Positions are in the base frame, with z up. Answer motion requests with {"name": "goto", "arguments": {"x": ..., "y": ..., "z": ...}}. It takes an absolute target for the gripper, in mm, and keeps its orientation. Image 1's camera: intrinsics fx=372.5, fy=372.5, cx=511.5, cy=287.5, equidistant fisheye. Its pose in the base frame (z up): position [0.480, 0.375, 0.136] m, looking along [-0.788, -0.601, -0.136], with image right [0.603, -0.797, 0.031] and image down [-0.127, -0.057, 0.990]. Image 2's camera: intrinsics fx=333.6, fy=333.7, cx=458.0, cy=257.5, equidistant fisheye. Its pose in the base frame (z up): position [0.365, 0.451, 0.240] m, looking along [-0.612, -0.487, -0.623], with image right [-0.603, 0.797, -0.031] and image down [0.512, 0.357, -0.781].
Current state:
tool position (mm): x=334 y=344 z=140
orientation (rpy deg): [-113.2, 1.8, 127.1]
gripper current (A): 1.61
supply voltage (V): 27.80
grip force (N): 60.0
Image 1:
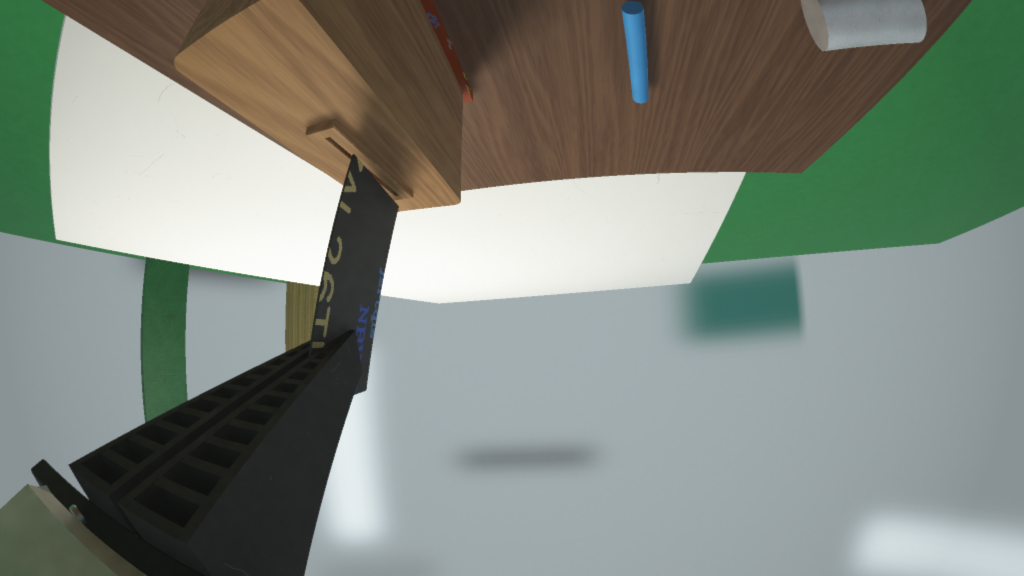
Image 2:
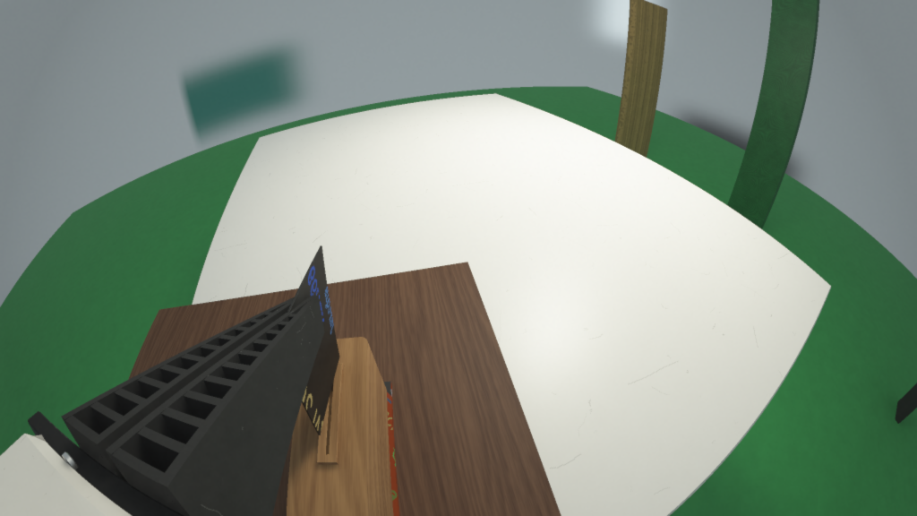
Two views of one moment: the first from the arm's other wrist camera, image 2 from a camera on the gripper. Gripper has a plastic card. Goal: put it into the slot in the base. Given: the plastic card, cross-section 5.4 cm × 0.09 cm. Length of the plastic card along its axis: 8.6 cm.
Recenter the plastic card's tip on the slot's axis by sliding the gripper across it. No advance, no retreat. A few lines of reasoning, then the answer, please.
Now at x=334 y=344 z=140
Move by x=7 y=7 z=0
x: 334 + 7 = 341
y: 344 + 7 = 351
z: 140 + 0 = 140
Final answer: {"name": "goto", "arguments": {"x": 341, "y": 351, "z": 140}}
